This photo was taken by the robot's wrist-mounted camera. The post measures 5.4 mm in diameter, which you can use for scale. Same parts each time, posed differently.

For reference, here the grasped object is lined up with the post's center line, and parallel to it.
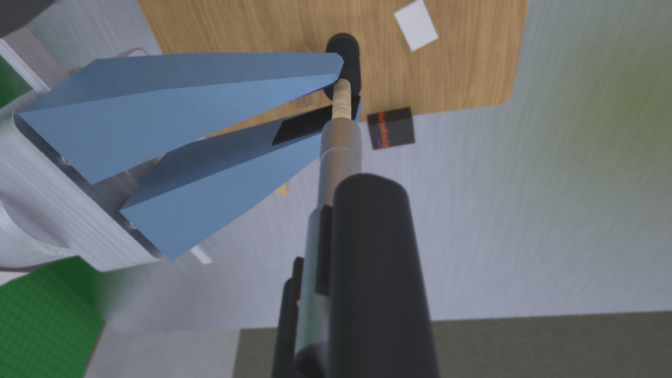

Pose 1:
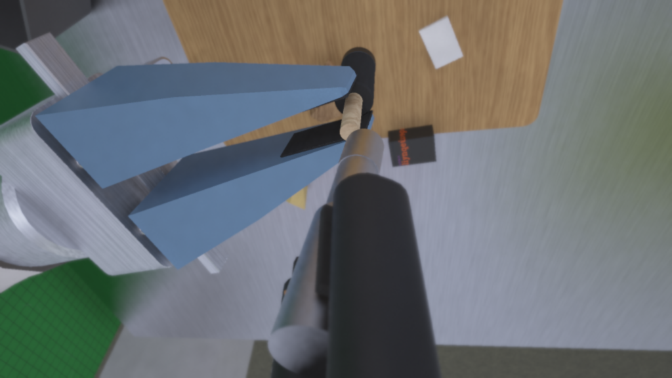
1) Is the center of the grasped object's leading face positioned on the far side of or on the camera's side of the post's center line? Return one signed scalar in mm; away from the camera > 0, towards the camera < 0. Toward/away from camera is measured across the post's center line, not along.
1.7
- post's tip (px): [349, 132]
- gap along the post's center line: 3.4 mm

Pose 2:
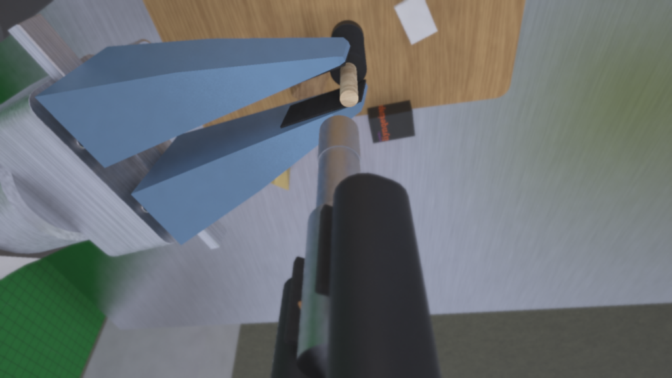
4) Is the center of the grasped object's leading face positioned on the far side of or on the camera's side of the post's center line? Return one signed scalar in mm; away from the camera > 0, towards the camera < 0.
1.2
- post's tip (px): [349, 98]
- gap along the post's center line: 16.2 mm

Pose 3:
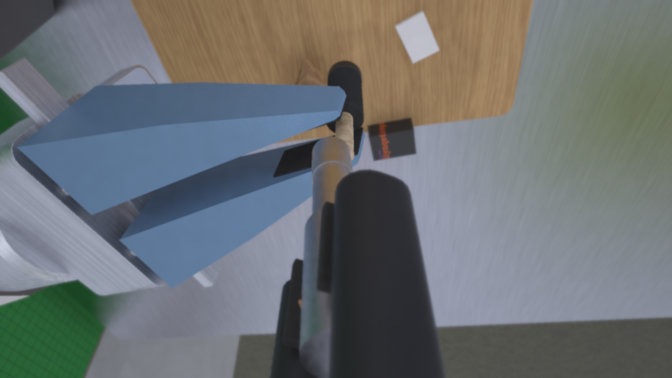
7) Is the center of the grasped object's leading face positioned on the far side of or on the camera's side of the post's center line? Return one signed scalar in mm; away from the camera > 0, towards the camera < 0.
-1.2
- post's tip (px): [344, 155]
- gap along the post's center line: 0.8 mm

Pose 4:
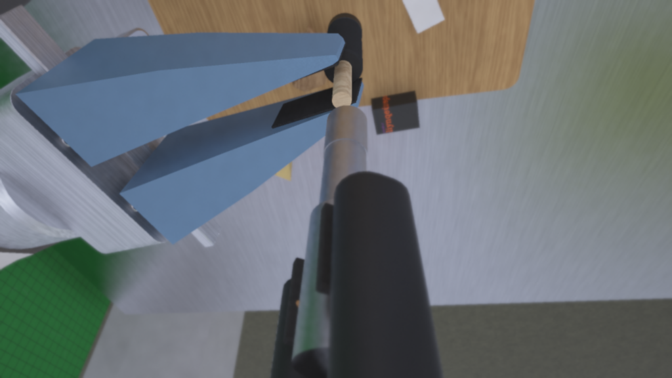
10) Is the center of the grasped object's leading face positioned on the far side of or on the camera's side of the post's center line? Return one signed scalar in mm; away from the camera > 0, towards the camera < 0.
0.6
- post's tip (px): [341, 100]
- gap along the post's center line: 9.7 mm

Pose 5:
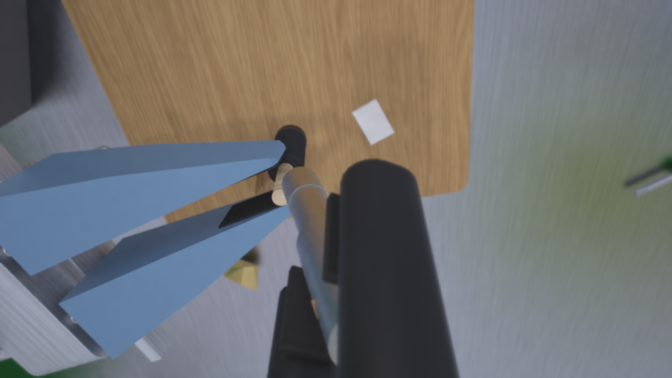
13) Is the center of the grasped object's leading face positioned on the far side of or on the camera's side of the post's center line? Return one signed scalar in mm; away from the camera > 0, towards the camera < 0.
-6.4
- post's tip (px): [281, 197]
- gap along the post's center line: 2.2 mm

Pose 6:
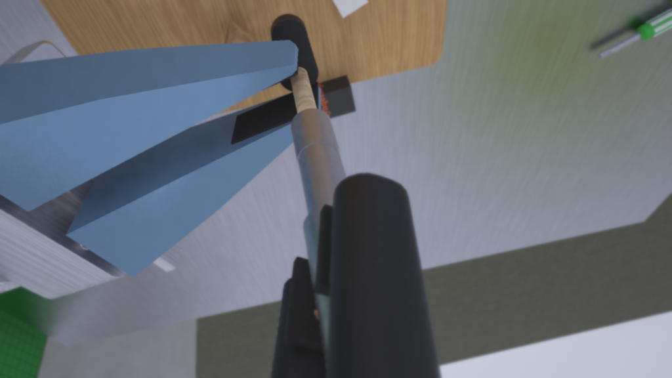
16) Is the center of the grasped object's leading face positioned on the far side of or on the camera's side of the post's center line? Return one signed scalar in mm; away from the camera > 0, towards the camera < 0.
0.1
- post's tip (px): [307, 111]
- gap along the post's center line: 6.2 mm

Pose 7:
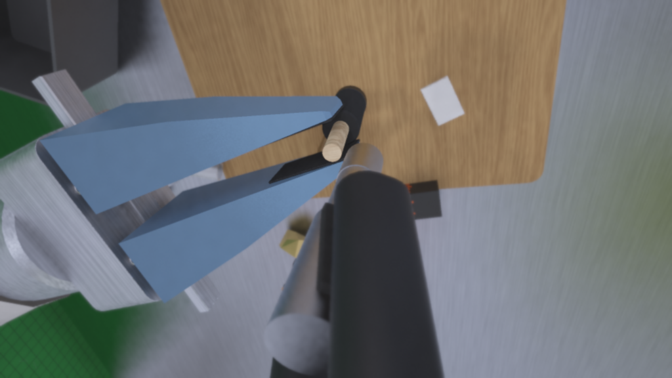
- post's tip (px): [331, 152]
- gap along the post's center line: 1.5 mm
